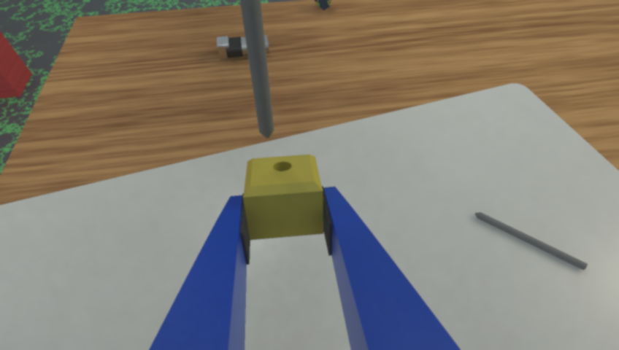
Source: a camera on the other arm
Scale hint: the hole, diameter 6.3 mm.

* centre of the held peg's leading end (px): (267, 137)
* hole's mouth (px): (282, 166)
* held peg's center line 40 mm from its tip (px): (251, 7)
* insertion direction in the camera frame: [0.03, 0.84, 0.54]
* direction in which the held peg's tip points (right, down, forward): [0.01, 0.69, 0.73]
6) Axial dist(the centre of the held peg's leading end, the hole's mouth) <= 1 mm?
no
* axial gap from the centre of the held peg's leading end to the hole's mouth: 10.2 mm
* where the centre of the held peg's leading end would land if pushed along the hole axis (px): (270, 164)
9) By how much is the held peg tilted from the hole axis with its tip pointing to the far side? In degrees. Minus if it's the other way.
14
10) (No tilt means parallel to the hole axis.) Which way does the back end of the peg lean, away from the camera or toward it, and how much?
Toward the camera, 14 degrees.
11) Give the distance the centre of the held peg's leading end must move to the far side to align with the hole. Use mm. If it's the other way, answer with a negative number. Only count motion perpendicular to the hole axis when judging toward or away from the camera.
-1.9
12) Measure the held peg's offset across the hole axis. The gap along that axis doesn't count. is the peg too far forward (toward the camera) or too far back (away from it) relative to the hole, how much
too far back, 1.9 mm
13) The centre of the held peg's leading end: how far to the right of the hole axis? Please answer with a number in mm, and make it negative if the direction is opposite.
-3.9
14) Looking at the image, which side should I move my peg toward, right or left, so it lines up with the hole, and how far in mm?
Right, 3.9 mm
